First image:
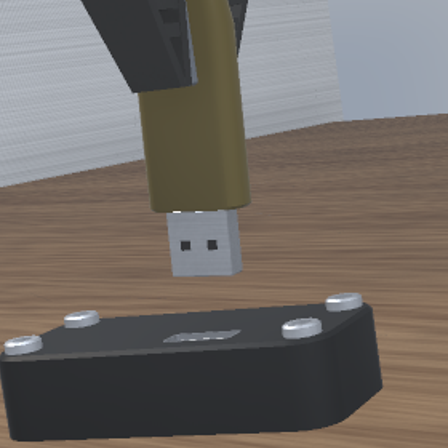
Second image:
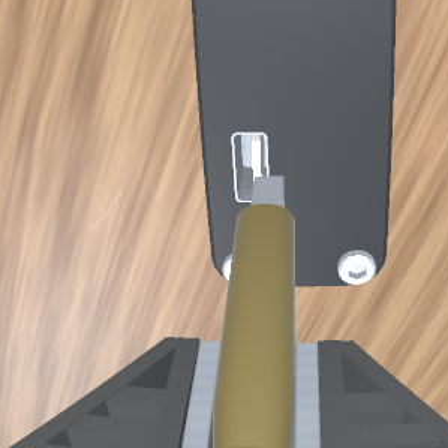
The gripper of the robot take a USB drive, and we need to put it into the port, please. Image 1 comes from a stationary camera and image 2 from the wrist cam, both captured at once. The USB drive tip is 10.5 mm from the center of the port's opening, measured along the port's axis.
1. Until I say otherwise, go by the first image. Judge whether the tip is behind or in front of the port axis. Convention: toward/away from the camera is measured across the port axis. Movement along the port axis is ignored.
Behind
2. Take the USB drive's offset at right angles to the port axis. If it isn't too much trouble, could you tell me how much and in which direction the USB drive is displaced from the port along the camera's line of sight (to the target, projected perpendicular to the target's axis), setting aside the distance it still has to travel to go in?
3 mm away from the camera
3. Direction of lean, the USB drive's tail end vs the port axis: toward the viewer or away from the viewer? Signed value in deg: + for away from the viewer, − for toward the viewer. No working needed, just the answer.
-1
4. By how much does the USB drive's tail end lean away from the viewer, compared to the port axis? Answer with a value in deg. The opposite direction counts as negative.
-1
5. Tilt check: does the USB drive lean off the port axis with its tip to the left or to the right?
Left
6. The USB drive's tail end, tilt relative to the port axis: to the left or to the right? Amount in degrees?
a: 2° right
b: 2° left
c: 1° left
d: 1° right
a
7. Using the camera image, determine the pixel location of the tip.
(207, 274)
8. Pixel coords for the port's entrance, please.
(201, 336)
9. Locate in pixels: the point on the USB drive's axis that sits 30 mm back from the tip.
(190, 108)
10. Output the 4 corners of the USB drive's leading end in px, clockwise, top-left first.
(172, 277), (184, 272), (243, 271), (232, 276)
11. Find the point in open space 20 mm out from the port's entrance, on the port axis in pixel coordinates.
(185, 226)
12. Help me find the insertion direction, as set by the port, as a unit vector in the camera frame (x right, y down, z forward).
[0.13, 0.99, 0.12]
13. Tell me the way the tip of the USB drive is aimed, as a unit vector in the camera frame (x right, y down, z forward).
[0.08, 0.99, 0.13]
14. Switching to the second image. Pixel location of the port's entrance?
(251, 168)
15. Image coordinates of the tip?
(269, 207)
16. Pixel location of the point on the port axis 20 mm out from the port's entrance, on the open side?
(242, 235)
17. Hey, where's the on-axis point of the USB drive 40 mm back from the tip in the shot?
(257, 413)
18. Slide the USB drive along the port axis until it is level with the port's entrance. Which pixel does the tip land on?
(272, 174)
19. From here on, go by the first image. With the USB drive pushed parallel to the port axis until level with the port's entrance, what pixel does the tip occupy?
(216, 331)
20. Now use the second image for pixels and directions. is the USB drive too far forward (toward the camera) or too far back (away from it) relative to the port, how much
too far back, 1 mm
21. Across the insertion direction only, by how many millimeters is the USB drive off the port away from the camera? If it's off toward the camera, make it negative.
+1 mm
